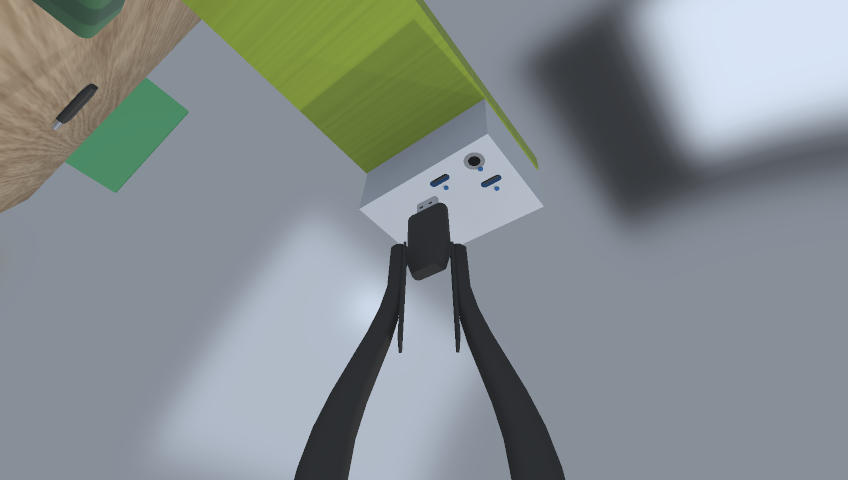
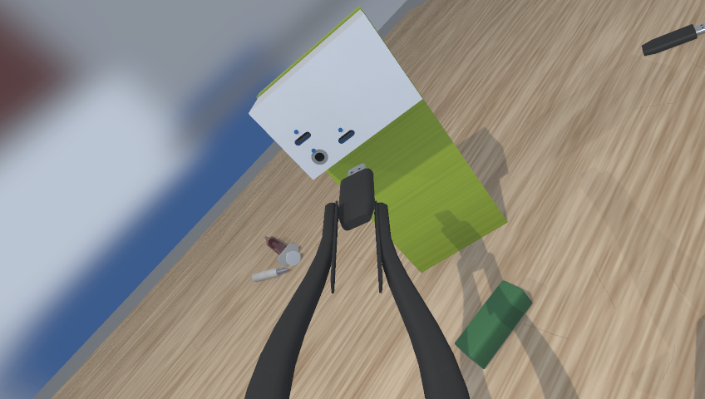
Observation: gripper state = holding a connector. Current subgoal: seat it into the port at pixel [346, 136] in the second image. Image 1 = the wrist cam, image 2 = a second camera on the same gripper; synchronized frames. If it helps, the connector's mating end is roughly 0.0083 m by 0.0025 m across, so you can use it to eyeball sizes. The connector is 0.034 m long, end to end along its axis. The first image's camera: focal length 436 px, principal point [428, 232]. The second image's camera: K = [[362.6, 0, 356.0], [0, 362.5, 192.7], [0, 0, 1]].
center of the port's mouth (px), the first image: [439, 180]
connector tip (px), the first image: [427, 202]
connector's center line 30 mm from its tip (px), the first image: [428, 260]
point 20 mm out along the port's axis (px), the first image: [437, 215]
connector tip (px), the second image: [356, 168]
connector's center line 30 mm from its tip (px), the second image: [356, 214]
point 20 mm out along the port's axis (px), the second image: [348, 154]
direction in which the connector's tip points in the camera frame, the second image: [0.01, -0.60, 0.80]
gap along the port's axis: 20.0 mm
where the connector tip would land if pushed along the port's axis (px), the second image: [354, 149]
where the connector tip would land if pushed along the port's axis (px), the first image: [430, 167]
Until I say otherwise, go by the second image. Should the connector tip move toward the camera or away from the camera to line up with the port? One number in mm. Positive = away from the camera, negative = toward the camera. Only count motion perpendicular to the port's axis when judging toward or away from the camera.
-6.8
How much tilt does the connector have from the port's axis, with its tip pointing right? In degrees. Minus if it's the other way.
4.3
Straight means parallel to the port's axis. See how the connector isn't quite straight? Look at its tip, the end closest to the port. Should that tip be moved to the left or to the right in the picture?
Left
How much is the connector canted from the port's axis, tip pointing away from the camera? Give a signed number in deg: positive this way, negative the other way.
-6.1
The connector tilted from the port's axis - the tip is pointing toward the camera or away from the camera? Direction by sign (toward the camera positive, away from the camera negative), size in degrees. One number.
6.1
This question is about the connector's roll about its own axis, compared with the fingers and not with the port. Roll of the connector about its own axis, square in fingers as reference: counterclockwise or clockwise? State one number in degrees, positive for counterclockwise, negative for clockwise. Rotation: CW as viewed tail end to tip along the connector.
30.7
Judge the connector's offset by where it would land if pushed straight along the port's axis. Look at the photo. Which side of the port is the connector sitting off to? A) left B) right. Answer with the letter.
B
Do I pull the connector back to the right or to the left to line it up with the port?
left
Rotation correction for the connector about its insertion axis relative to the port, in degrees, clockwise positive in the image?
-6.7
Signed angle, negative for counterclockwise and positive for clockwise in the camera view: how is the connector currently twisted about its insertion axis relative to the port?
6.7°
